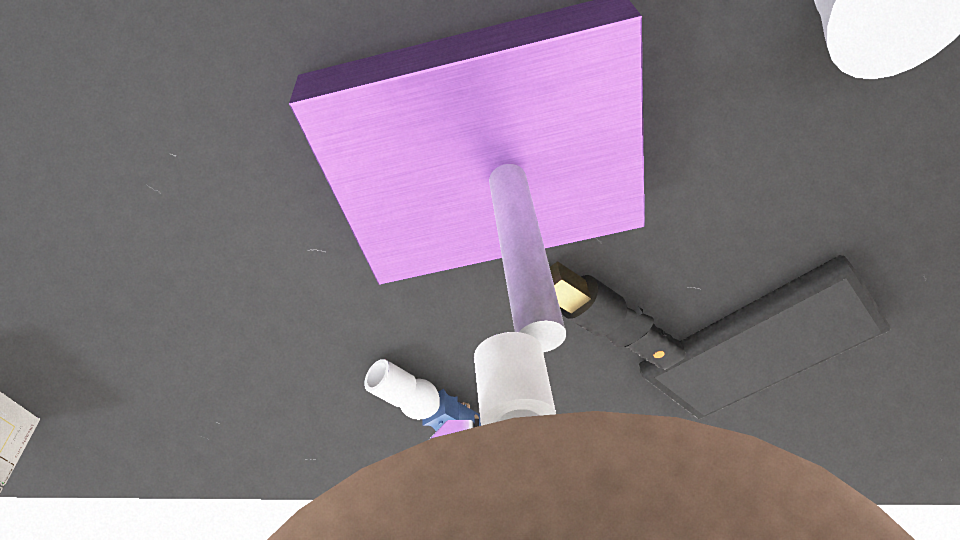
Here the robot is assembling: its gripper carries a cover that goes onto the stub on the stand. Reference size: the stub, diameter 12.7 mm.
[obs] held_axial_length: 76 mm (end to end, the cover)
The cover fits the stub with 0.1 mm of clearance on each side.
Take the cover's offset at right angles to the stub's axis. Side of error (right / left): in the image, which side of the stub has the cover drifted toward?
Left
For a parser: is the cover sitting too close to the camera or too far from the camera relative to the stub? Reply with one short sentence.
It is too far from the camera.
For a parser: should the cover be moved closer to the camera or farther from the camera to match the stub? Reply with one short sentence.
It should be moved closer to the camera.
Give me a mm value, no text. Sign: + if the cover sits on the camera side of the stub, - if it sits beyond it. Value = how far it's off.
-0.9
